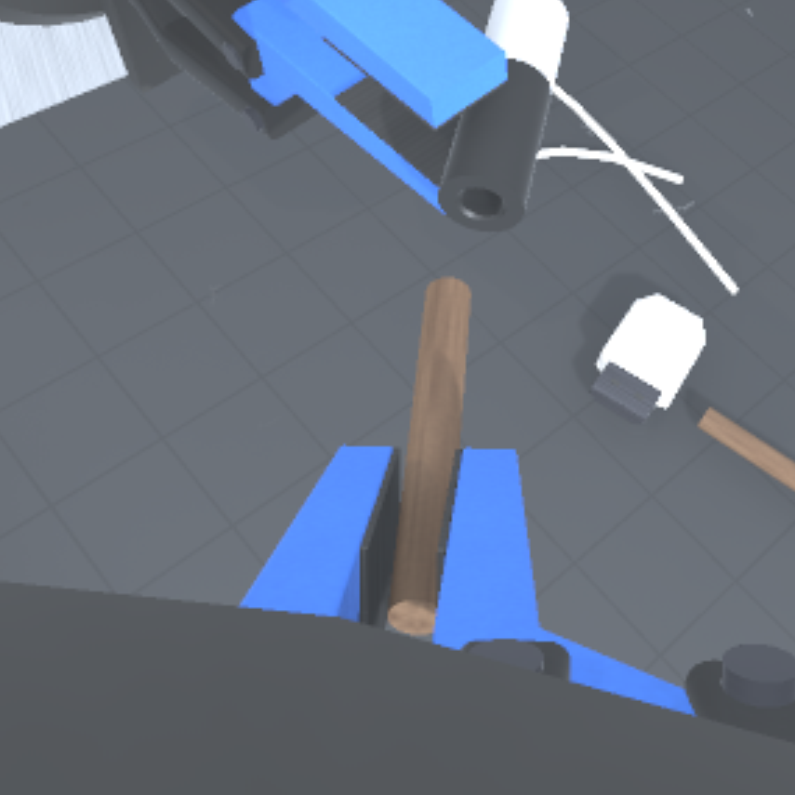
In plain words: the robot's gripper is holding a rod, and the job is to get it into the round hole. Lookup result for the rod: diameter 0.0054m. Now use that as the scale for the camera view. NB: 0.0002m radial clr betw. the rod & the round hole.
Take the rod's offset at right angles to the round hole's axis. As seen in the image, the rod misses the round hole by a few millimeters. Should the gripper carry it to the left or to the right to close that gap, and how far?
To the right, 1.0 mm
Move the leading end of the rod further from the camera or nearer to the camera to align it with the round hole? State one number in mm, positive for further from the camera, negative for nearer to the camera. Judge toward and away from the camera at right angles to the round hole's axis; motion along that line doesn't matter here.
1.6
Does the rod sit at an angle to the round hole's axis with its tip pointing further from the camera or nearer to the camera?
further
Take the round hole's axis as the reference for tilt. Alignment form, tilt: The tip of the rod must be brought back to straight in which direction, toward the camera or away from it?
The tip must be brought back 15° toward the camera.
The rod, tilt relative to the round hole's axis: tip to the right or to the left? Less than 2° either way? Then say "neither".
left
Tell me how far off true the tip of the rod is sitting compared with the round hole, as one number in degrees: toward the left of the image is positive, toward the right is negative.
7°
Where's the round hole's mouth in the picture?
(480, 204)
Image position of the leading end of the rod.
(448, 294)
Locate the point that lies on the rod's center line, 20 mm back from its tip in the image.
(436, 422)
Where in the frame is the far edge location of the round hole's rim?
(477, 217)
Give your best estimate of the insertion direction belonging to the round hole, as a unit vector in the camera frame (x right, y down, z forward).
[0.18, -0.75, 0.63]
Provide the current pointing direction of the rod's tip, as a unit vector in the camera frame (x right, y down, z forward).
[0.01, -0.60, 0.80]
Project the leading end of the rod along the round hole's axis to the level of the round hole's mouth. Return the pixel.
(475, 195)
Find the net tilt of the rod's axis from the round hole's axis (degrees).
16°
